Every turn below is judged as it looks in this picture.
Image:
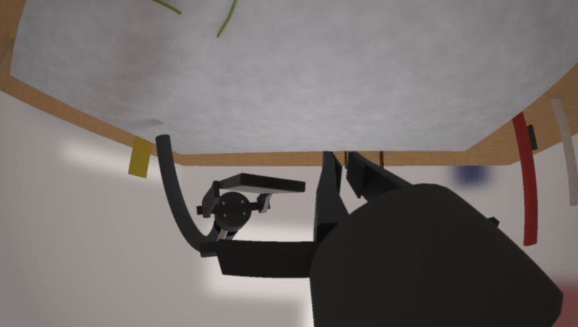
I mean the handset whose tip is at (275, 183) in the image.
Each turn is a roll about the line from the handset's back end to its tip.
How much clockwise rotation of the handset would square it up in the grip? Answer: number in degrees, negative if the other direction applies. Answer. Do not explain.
-10.0
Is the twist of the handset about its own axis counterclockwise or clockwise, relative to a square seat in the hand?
Clockwise
